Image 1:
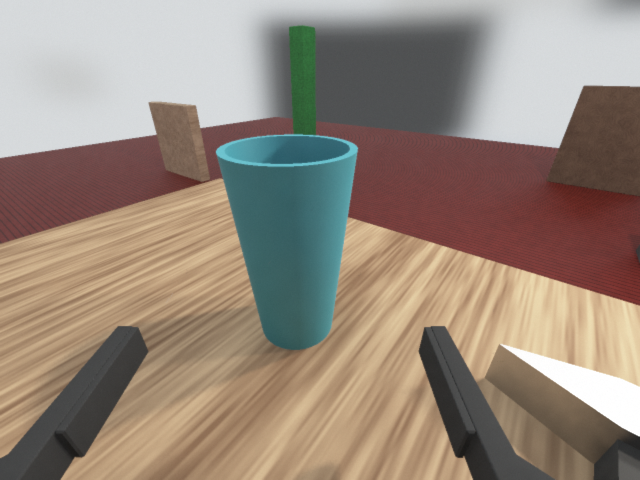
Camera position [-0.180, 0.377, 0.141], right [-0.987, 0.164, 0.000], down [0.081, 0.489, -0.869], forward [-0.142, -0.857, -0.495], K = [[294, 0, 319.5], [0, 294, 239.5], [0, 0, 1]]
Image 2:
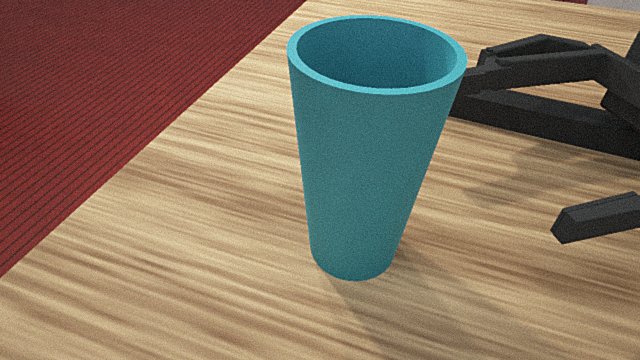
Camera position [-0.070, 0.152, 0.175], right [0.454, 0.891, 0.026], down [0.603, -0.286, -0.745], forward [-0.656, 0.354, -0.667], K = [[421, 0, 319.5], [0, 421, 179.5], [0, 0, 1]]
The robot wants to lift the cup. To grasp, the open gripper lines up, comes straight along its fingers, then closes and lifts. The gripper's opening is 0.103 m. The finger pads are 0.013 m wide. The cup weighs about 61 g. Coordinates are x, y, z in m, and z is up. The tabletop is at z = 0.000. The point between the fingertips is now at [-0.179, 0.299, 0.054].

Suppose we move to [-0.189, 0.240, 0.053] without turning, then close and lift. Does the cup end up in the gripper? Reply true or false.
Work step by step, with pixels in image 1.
Open fingertips: [202, 254] and [389, 254]
Their height above the table: 0.053 m
Way in: clear.
The fingers overlap it by 0.025 m from their tips.
Width at the pads: 0.053 m
Once gripped, the pads press on it about 10° from head-on.
Weight: about 61 g
Center of mass: [293, 250]
The pads can hold that.
Answer: true

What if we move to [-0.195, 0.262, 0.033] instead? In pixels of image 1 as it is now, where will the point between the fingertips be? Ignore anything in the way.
[312, 309]
